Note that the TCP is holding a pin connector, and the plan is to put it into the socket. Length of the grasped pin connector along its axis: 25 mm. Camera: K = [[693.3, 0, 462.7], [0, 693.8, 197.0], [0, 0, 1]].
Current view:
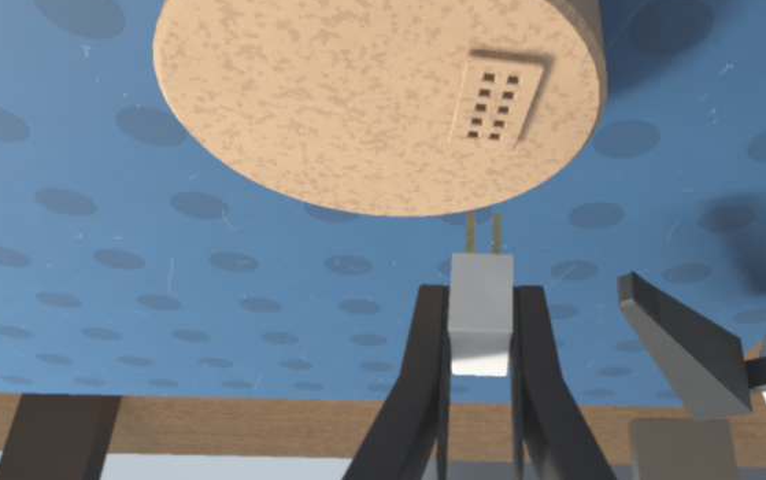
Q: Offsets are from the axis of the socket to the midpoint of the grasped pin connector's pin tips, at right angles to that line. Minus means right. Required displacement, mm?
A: -2.1 mm
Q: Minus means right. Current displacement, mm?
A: 2.1 mm
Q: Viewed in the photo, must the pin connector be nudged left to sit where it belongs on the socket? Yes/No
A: No
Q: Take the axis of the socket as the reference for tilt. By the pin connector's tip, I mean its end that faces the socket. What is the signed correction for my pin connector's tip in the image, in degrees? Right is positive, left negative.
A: -2°
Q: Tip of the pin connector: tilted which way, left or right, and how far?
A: 2° to the right
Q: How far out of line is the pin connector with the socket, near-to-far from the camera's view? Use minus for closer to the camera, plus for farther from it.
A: +7.0 mm
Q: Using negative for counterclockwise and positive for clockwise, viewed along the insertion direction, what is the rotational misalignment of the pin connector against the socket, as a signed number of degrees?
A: -10°
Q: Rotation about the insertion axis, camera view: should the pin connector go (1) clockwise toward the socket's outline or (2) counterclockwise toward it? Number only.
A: 1
